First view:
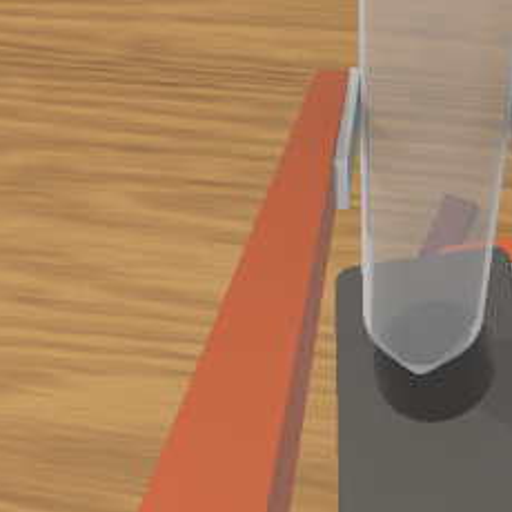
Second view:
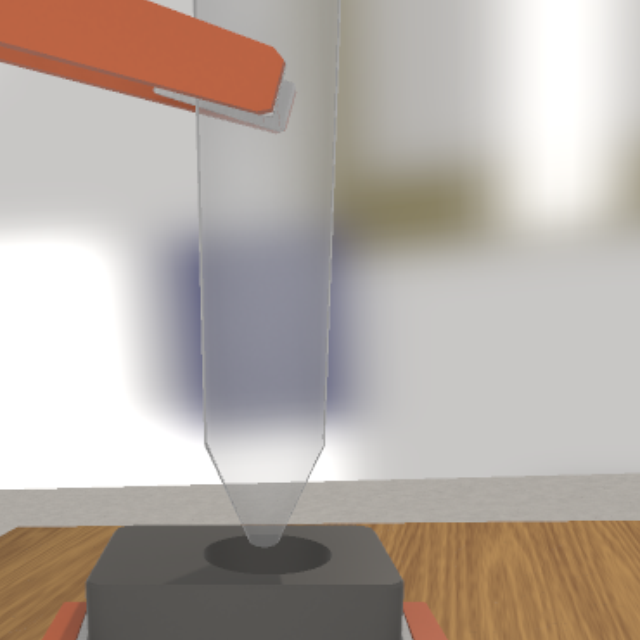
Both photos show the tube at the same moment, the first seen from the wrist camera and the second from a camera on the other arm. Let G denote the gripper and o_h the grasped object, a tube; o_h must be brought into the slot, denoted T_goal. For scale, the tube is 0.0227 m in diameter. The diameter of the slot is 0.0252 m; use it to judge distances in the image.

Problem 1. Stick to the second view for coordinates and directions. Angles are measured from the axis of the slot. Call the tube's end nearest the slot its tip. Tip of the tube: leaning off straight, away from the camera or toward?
Away
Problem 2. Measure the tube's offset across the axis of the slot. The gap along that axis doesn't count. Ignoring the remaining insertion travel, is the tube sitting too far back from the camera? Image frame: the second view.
Yes.
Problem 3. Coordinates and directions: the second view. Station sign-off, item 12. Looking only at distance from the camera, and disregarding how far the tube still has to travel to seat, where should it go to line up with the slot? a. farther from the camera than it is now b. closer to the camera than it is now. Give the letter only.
b
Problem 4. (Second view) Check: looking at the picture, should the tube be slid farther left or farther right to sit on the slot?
Farther right
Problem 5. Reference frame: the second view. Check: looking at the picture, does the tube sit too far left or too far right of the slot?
Too far left
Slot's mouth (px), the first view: (434, 358)
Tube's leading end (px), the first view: (420, 359)
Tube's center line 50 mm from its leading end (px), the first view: (429, 213)
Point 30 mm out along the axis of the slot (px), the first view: (418, 279)
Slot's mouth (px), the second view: (267, 552)
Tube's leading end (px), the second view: (263, 540)
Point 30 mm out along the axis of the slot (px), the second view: (268, 398)
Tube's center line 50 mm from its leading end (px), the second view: (265, 279)
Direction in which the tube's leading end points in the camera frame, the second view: [0.00, 0.93, 0.38]
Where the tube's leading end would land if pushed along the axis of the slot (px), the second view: (263, 548)
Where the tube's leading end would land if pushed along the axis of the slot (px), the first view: (420, 363)
